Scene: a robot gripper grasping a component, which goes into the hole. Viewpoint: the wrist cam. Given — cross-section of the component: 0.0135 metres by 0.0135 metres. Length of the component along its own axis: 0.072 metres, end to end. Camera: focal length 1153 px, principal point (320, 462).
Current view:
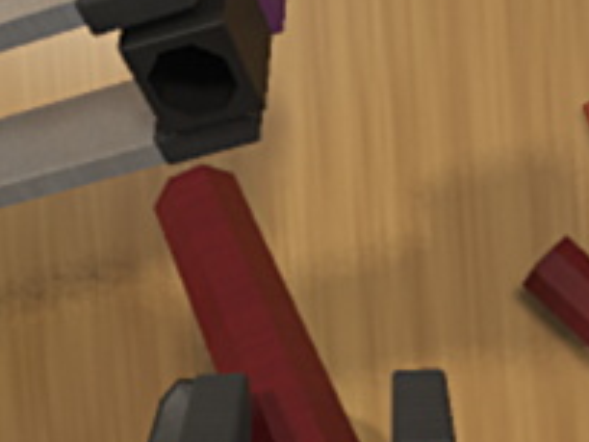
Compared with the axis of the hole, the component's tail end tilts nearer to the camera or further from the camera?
Nearer

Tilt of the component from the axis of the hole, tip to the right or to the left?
Left

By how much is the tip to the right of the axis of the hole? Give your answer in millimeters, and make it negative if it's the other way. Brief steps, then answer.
Tip at (199, 202), hole at (192, 82)
Gap along the axis ≈ 23.4 mm
Pushed straight in, it lands at (211, 102)
Its miss has a component of 21.2 px to the right
Scale that way ≈ 6.1 px/mm
Offset = 21.2 / 6.1 = 3.5 mm
Final answer: 3.5

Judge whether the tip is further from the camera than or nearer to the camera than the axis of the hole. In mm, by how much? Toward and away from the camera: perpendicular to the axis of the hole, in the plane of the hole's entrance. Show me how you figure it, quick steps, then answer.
Tip at (199, 202), hole at (192, 82)
Gap along the axis ≈ 23.4 mm
Pushed straight in, it lands at (211, 102)
Its miss has a component of 16.4 px further from the camera
Scale that way ≈ 4.83 px/mm
Offset = 16.4 / 4.83 = 3.4 mm
Final answer: Further, 3.4 mm

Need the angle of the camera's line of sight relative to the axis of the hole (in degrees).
40 degrees

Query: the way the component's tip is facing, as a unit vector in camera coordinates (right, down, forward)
[-0.31, -0.73, 0.61]

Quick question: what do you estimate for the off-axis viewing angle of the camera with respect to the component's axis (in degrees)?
38 degrees

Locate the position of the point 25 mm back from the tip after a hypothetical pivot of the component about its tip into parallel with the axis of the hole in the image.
(183, 326)
